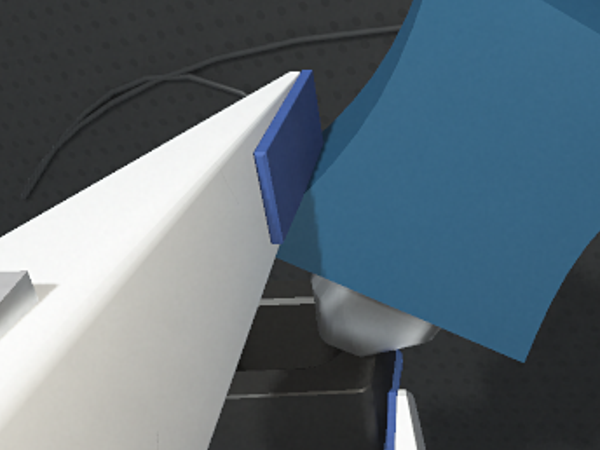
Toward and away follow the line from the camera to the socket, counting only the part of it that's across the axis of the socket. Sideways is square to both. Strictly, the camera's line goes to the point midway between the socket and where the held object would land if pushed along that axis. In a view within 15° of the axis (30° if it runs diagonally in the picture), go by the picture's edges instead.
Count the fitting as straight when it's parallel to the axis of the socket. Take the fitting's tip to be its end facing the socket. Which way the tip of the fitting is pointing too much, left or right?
It points too much to the left.
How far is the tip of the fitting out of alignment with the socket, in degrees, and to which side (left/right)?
32 degrees, left
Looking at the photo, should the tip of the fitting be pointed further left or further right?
It should be pointed further right.
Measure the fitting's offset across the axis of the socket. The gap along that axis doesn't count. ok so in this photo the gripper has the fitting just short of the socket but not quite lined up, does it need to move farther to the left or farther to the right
farther to the left
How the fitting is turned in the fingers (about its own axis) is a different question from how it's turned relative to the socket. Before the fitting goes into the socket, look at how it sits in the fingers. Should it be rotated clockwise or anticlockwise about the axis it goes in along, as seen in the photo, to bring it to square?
It should be rotated clockwise.
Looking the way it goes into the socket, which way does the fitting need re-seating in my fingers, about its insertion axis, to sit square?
Clockwise
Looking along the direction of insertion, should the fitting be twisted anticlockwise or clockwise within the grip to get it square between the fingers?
clockwise
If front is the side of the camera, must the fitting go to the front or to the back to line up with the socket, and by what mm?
To the back, 11.9 mm.
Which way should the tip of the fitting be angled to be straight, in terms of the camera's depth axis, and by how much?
Toward the camera, 14°
